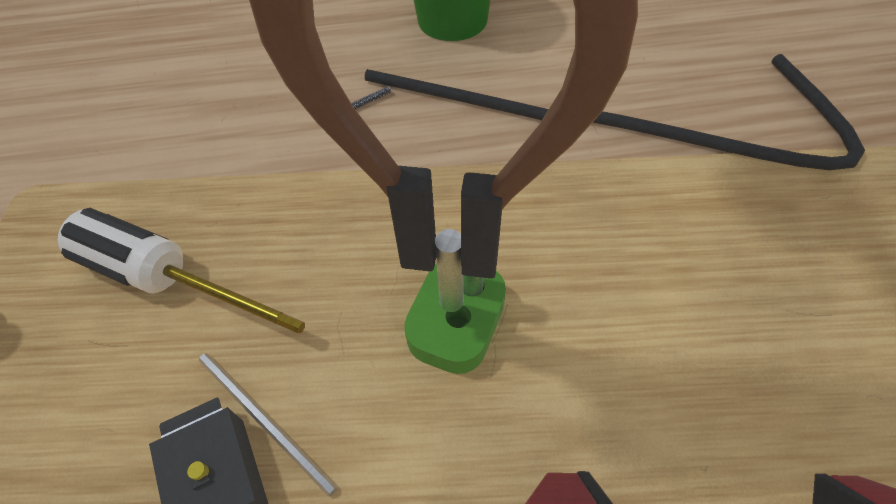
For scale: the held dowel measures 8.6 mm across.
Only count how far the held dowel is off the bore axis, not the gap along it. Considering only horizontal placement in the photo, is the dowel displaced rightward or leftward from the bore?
It's displaced leftward.
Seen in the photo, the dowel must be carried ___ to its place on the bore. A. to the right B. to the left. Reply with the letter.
A
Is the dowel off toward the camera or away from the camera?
away from the camera
